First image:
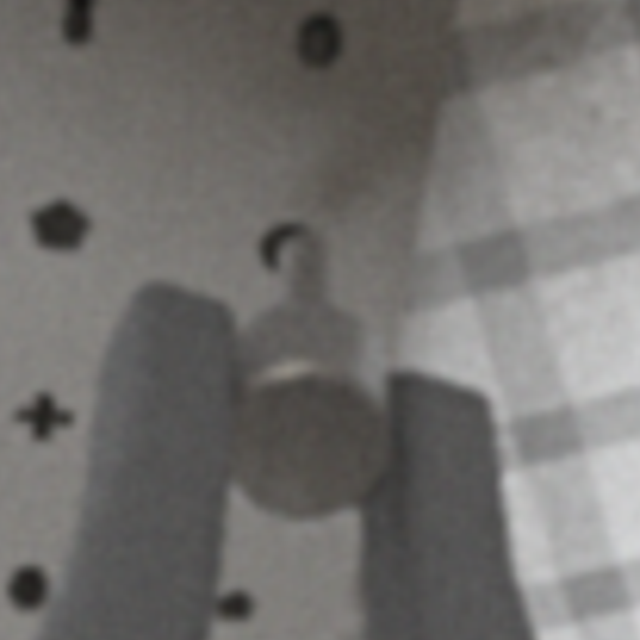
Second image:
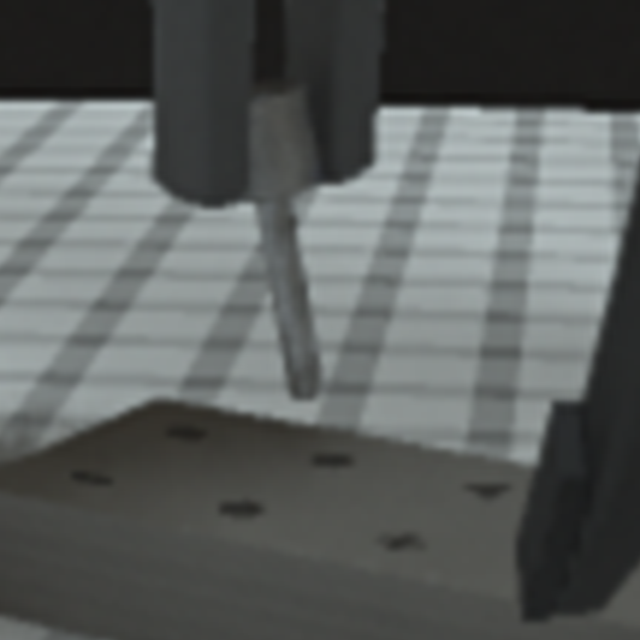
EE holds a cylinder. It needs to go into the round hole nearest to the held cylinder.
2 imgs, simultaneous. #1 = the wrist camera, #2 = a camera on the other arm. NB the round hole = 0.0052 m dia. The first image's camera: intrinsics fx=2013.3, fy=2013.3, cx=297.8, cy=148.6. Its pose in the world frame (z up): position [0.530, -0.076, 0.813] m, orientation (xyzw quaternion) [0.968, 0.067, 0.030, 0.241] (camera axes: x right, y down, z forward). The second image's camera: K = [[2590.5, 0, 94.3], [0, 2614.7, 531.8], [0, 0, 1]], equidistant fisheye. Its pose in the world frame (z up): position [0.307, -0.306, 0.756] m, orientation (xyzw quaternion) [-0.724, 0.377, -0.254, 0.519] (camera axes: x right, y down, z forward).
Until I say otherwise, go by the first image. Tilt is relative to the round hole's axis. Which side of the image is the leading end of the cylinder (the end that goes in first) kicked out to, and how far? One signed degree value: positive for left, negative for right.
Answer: -1.5°
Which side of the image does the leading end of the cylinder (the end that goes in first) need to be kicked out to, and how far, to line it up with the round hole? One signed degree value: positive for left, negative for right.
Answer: 1.5°
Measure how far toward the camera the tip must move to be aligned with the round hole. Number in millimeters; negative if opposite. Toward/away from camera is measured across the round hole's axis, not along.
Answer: -3.4
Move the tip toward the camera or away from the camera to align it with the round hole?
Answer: away
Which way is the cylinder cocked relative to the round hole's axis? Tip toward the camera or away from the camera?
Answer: away
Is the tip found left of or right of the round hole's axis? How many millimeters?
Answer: right, 1.4 mm
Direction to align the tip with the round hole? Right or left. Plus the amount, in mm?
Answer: left, 1.4 mm
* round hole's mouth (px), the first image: (289, 249)
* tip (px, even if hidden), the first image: (306, 254)
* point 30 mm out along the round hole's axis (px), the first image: (298, 464)
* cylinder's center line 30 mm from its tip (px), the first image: (303, 414)
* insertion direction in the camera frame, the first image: [-0.03, -0.47, 0.88]
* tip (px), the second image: (308, 396)
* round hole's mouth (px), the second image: (332, 460)
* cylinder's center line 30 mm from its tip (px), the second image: (260, 134)
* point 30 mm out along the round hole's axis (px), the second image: (333, 197)
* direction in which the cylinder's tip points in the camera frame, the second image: [0.19, 0.94, 0.28]
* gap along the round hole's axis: 6.7 mm
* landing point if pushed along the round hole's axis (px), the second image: (308, 453)
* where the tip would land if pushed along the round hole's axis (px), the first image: (303, 213)
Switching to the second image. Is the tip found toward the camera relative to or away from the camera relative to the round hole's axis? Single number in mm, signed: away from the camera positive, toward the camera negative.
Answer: 2.5
